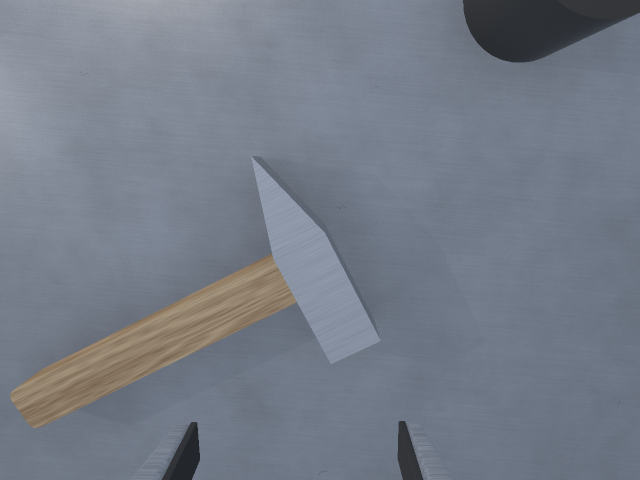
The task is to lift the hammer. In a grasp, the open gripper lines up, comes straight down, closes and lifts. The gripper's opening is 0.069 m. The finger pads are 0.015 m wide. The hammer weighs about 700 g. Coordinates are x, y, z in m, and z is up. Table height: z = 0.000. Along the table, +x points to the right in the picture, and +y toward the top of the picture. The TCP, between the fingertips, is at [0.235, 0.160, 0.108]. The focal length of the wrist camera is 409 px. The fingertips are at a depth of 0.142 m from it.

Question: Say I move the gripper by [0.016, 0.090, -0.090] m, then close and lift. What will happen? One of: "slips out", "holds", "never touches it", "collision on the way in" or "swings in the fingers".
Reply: collision on the way in

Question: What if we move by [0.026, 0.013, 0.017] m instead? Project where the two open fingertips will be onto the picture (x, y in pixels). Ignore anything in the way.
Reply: [265, 441] and [495, 440]

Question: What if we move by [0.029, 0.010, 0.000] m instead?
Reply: [282, 414] and [484, 413]
